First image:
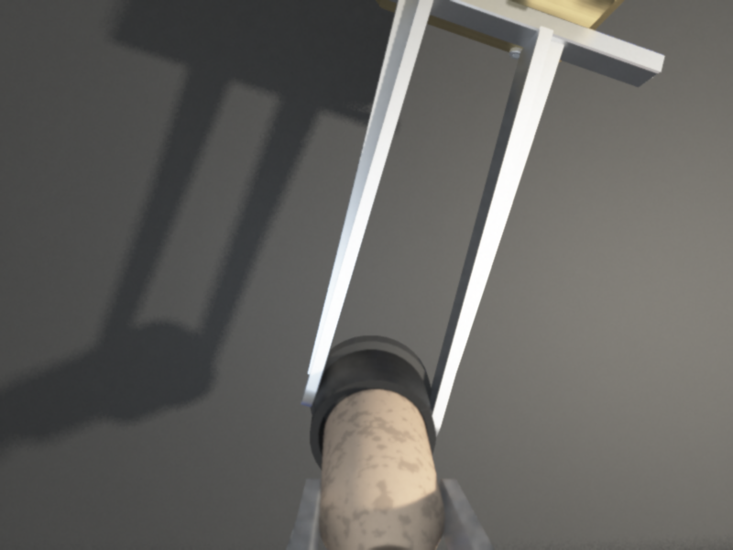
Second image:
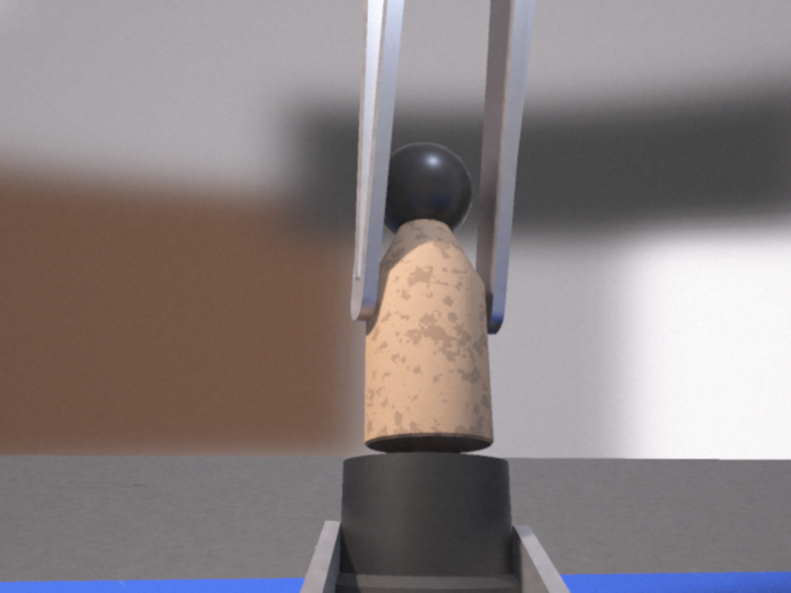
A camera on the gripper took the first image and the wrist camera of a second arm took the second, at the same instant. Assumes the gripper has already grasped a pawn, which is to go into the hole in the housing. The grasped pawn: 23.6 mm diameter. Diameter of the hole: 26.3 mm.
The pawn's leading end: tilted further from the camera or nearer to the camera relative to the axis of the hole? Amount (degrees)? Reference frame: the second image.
nearer, 0.6°

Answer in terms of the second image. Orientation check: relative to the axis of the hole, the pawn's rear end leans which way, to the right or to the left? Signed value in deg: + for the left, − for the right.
+0.9

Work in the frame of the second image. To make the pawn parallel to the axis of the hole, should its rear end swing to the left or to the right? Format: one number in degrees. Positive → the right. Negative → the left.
+0.9

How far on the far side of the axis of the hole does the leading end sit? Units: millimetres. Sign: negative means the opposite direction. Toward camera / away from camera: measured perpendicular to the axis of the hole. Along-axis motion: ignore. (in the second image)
-2.6

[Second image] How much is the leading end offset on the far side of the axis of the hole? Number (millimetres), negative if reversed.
-2.6
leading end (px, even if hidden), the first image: (374, 434)
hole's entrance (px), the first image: (373, 438)
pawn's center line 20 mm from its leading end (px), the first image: (379, 486)
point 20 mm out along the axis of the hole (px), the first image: (376, 488)
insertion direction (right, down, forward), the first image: [-0.02, -0.27, 0.96]
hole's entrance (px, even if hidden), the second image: (425, 463)
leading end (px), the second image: (428, 446)
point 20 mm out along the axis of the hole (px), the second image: (424, 358)
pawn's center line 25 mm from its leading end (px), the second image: (425, 317)
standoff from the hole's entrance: 2.7 mm
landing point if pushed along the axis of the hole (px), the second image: (429, 461)
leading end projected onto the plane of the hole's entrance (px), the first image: (374, 428)
